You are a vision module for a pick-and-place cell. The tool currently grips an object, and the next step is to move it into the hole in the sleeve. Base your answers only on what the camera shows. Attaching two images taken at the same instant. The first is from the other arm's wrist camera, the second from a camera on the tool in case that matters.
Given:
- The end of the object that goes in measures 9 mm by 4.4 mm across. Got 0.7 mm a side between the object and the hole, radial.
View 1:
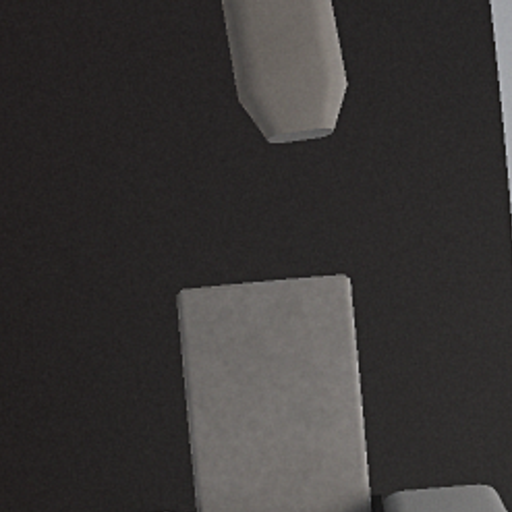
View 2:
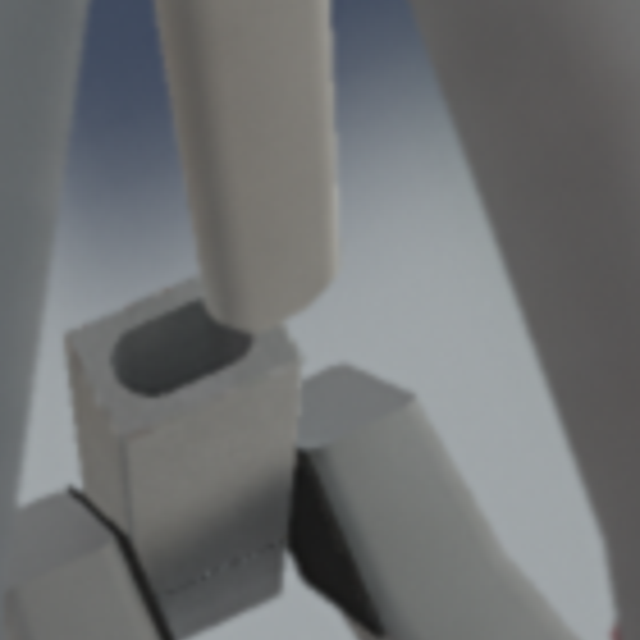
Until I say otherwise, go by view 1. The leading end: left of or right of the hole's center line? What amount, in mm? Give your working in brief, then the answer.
Leading end at [300, 135], hole at [263, 289]
Gap along the axis ≈ 11.9 mm
Pushed straight in, it lands at [314, 275]
Its miss has a component of 51.6 px right
Scale that way ≈ 12.14 px/mm
Offset = 51.6 / 12.14 = 4.3 mm
Final answer: right, 4.3 mm
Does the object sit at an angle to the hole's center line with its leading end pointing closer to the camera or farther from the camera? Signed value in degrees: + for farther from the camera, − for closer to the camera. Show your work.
Leading end at [300, 135]
10 mm back along its center line: [281, 27]
If it were straight, that would be at [289, 26]
The difference has a component of 0.2 px farther from the camera
At about 4.51 px/mm, that's 0.2 / 4.51 = 0.0 mm
Its rear end leans asin(0.0 / 10) = 0° that way
Final answer: 0
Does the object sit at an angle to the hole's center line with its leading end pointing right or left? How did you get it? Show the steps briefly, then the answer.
Leading end at [300, 135]
10 mm back along its center line: [281, 27]
If it were straight, that would be at [289, 26]
The difference has a component of 8.5 px left
At about 12.04 px/mm, that's 8.5 / 12.04 = 0.7 mm
Its rear end leans asin(0.7 / 10) = 4° that way, so its leading end points right
Final answer: right
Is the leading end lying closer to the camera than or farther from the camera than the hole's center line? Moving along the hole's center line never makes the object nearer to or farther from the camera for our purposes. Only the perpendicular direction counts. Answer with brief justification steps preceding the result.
View 1: leading end at [300, 135], hole at [263, 289]
View 2: leading end at [275, 304], hole at [182, 346]
Let g be the gap along the axis, d the offset away from view 1's camera, and s the offset to the right in view 1
s ≈ 4.3 mm
In view 1 it looks 12.6 mm out along the axis: 0.99 g - 0.16 d = 12.6
In view 2 it looks 2.5 mm out along the axis: 0.42 g + 0.83 d + 0.38 s = 2.5
Solving: g = 11.9 mm, d = -5.0 mm
Final answer: closer
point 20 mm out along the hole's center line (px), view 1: [243, 71]
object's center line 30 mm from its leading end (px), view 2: [251, 74]
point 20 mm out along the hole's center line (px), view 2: [180, 212]
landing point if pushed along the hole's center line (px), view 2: [270, 379]
